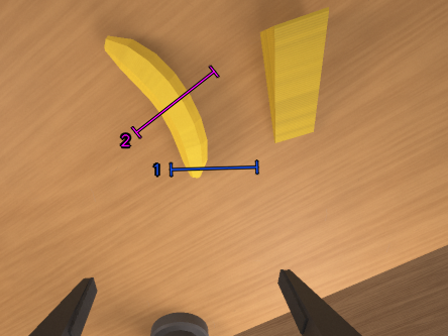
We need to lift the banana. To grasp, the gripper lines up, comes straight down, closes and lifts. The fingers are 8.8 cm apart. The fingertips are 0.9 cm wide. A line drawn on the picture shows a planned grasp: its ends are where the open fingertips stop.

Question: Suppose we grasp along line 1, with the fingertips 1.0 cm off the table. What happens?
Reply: It slips out of the fingers as they lift.
